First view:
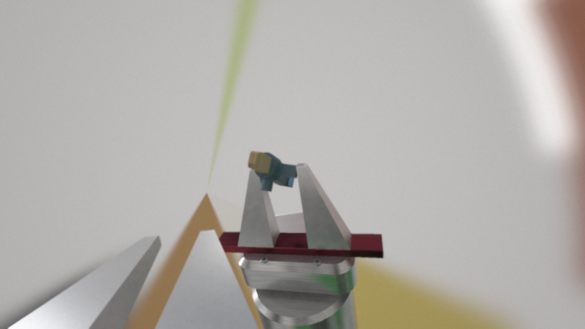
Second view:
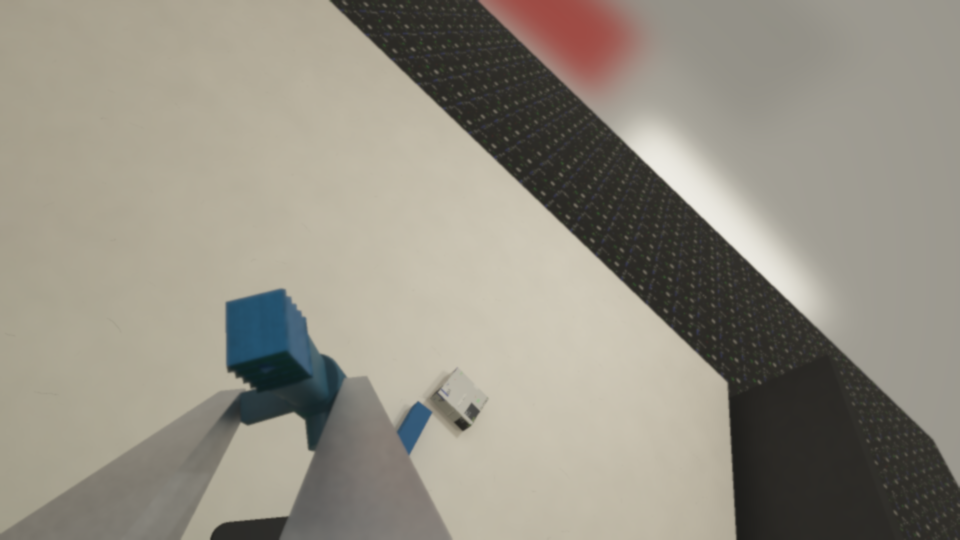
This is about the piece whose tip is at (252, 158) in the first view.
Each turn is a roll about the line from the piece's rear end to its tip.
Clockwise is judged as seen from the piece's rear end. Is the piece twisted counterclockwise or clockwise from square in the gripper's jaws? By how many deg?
11 deg counterclockwise
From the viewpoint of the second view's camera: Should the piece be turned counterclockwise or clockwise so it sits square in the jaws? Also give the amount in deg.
11 deg clockwise
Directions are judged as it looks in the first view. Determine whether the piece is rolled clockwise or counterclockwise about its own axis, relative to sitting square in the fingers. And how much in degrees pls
11 deg clockwise
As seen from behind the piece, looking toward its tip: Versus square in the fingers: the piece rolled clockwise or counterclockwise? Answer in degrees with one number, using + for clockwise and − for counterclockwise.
-11
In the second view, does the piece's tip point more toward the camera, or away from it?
Away
